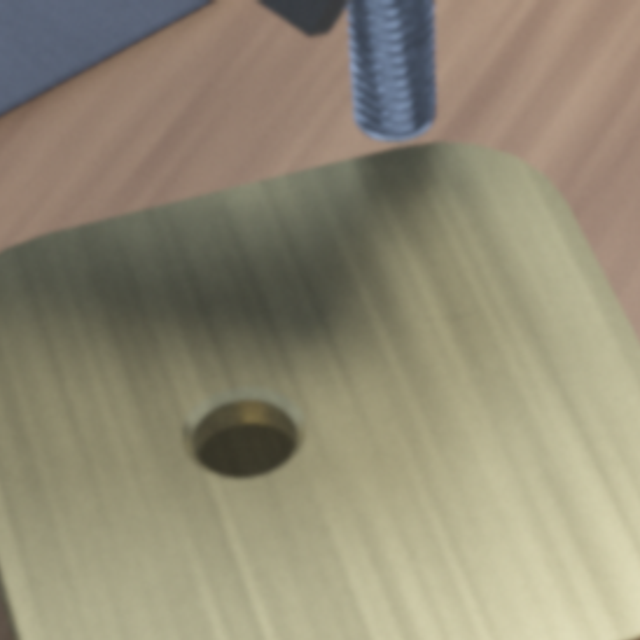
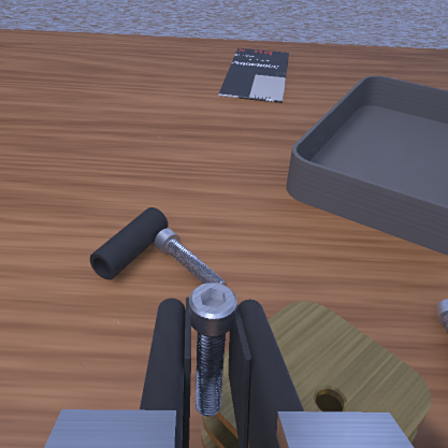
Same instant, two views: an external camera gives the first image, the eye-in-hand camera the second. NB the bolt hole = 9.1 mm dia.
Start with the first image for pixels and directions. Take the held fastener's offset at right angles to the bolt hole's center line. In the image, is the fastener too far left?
No
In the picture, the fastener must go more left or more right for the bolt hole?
More left
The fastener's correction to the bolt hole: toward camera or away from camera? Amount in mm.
Toward camera, 36 mm.
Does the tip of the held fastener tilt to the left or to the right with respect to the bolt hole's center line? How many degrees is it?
Left, 1°
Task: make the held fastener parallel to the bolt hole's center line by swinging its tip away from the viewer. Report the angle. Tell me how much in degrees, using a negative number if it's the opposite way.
0
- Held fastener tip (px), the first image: (395, 116)
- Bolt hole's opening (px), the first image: (243, 432)
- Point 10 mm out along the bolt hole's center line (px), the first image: (233, 349)
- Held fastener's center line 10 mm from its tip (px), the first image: (391, 29)
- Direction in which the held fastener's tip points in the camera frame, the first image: [0.05, 0.62, 0.79]
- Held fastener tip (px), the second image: (207, 405)
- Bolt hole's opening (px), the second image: (330, 400)
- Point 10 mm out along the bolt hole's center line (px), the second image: (336, 381)
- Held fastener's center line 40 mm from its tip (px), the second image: (212, 316)
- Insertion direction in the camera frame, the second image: [-0.03, 0.83, 0.56]
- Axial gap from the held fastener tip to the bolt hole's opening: 2 mm
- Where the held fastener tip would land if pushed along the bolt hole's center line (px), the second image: (207, 409)
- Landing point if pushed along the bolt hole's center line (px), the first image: (396, 131)
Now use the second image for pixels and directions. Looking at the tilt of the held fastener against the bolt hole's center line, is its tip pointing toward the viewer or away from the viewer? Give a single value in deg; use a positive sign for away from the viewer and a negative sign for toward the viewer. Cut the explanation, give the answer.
0
